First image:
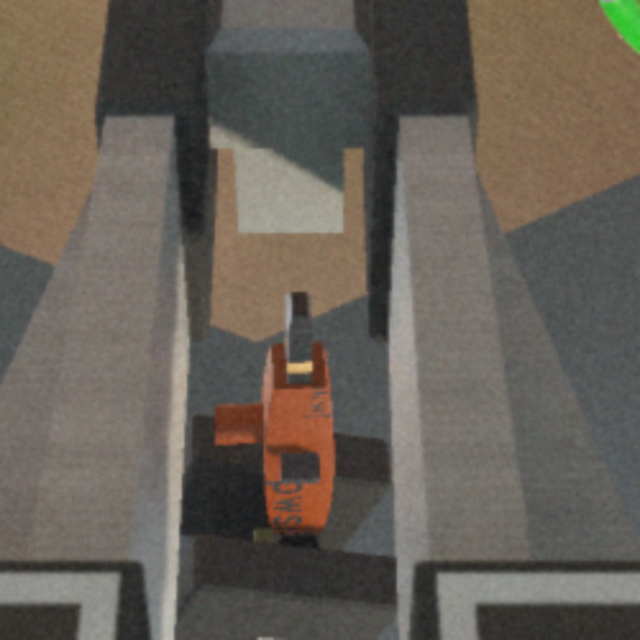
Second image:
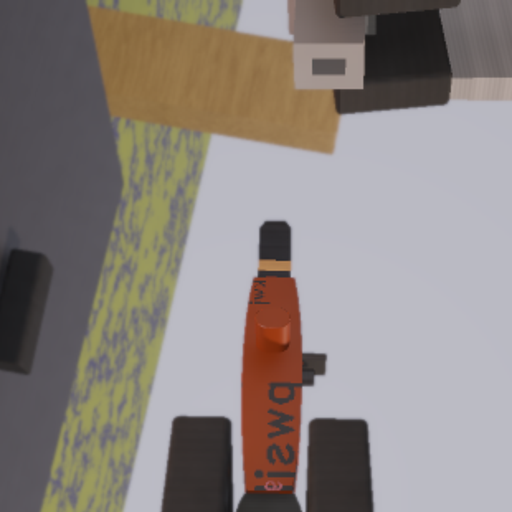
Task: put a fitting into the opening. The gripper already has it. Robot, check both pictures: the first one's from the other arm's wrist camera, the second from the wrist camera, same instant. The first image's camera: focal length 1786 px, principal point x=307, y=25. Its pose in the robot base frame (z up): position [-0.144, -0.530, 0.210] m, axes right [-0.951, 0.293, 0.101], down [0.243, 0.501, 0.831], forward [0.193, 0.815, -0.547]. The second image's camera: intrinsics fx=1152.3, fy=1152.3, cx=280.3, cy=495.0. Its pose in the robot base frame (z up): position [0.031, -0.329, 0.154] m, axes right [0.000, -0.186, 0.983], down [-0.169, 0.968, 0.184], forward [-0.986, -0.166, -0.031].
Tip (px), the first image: x=299, y=303
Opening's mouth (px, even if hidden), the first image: x=290, y=180
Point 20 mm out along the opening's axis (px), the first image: x=292, y=317
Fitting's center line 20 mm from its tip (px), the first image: x=297, y=418
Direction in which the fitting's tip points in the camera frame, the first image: [0.01, -0.68, -0.73]
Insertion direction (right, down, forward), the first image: [0.00, -0.65, -0.76]
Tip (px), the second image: x=275, y=224
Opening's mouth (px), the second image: x=328, y=67
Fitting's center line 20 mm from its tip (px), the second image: x=272, y=355
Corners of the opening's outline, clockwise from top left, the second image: x=311, y=58, x=345, y=58, x=345, y=75, x=312, y=75
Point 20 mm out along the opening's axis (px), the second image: x=323, y=179
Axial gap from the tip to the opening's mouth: 0.0271 m
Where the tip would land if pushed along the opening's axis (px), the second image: x=286, y=70
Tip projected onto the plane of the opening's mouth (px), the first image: x=298, y=120
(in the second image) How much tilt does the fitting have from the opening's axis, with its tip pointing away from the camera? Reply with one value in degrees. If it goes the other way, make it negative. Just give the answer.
1
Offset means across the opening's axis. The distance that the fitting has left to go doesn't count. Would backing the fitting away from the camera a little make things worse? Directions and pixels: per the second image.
Yes
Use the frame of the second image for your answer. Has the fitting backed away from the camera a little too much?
Yes
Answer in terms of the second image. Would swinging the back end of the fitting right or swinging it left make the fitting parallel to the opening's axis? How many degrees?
2 deg left
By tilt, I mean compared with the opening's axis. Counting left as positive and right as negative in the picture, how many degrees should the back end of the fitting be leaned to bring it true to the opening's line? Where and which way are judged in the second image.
2°
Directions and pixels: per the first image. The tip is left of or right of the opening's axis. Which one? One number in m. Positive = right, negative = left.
0.0006
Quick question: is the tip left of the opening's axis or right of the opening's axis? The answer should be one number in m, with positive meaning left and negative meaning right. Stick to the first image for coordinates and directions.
-0.0006
